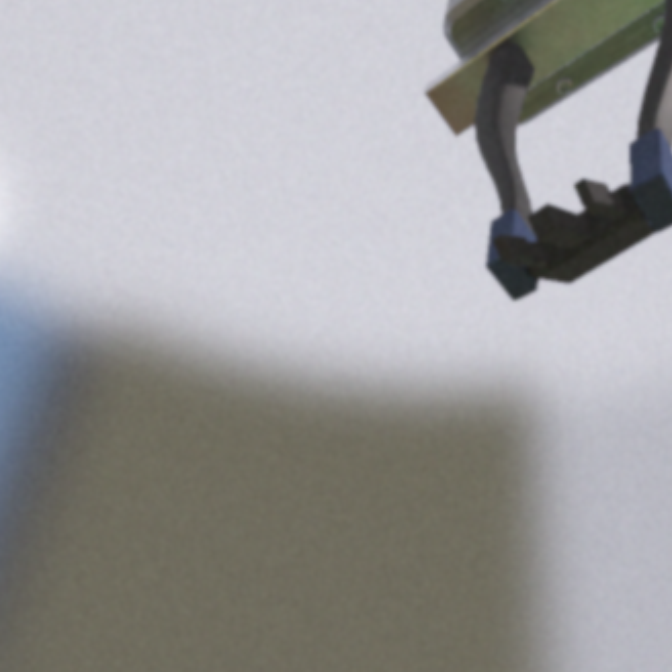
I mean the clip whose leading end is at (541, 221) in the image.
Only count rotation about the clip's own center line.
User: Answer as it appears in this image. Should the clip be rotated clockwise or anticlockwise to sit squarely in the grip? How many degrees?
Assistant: 6° clockwise
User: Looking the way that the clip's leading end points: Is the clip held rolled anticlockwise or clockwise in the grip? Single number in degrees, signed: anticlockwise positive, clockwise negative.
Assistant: -6
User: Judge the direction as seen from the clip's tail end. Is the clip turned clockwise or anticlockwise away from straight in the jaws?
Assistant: clockwise
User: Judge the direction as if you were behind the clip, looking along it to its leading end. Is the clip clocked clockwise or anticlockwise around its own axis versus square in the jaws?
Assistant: clockwise
